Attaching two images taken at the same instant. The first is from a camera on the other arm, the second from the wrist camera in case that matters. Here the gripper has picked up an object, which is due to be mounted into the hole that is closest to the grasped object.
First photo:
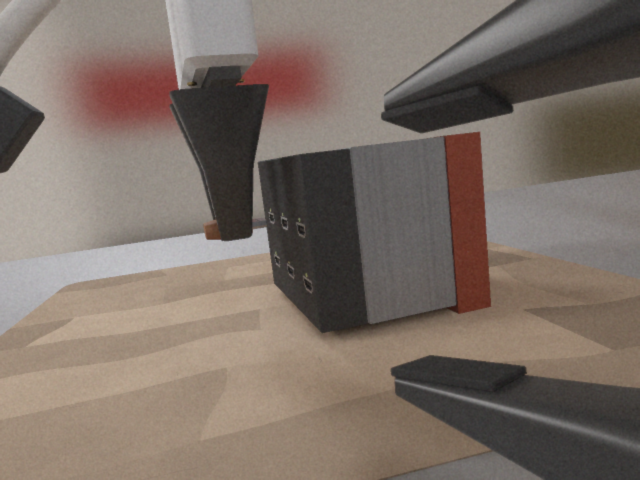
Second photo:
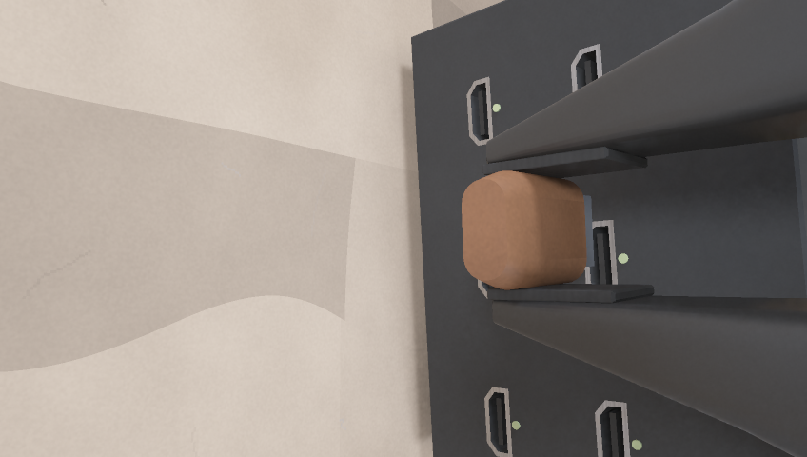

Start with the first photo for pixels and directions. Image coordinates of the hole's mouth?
(284, 223)
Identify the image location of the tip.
(264, 222)
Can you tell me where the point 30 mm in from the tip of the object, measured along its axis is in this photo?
(213, 230)
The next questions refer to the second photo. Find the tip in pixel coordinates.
(582, 231)
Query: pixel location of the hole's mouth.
(599, 259)
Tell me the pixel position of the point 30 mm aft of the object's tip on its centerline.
(500, 230)
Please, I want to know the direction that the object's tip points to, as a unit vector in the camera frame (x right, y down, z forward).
[0.67, 0.01, 0.74]
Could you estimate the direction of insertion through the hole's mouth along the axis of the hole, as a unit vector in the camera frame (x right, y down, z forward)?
[0.67, 0.01, 0.74]
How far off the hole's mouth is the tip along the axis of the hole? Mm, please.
10.4 mm
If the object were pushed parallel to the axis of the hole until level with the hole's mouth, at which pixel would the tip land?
(604, 232)
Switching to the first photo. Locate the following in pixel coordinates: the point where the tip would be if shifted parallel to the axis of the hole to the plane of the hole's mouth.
(282, 219)
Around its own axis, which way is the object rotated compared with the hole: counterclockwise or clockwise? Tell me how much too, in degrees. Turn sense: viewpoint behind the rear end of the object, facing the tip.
Clockwise, 1 deg
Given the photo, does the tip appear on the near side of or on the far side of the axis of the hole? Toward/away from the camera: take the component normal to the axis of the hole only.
Far side
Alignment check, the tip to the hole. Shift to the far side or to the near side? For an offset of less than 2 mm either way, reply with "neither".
Near side
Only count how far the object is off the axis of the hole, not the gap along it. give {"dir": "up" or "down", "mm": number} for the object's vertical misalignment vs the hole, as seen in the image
{"dir": "up", "mm": 2.2}
